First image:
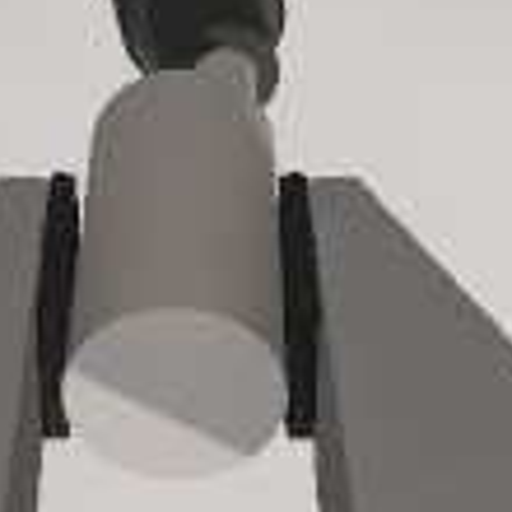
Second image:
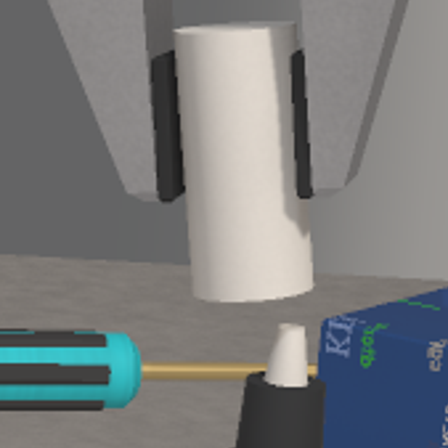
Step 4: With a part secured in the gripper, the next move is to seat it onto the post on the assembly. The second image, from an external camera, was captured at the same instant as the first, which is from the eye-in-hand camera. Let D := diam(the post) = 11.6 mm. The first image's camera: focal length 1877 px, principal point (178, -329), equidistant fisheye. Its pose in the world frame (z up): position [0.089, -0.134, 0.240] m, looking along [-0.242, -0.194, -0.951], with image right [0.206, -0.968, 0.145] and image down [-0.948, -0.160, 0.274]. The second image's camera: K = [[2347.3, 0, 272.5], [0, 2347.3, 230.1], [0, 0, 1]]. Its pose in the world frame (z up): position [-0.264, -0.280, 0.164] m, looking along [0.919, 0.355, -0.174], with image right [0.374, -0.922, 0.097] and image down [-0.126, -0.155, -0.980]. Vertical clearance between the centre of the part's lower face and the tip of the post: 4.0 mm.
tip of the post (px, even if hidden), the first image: (237, 115)
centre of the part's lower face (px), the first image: (183, 146)
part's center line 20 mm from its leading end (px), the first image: (178, 280)
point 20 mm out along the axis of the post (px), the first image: (281, 238)
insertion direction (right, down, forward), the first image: [-0.15, -0.27, 0.95]
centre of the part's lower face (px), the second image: (253, 292)
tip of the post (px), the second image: (291, 327)
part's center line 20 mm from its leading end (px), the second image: (242, 139)
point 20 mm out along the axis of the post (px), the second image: (306, 175)
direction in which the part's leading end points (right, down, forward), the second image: [0.07, 0.99, 0.15]
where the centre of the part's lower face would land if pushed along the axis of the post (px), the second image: (250, 322)
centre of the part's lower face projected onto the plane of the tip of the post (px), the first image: (176, 123)
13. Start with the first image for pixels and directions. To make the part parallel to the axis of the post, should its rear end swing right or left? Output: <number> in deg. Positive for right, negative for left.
9.3
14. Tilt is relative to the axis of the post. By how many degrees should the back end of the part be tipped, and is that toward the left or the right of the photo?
9.3°, toward the right.
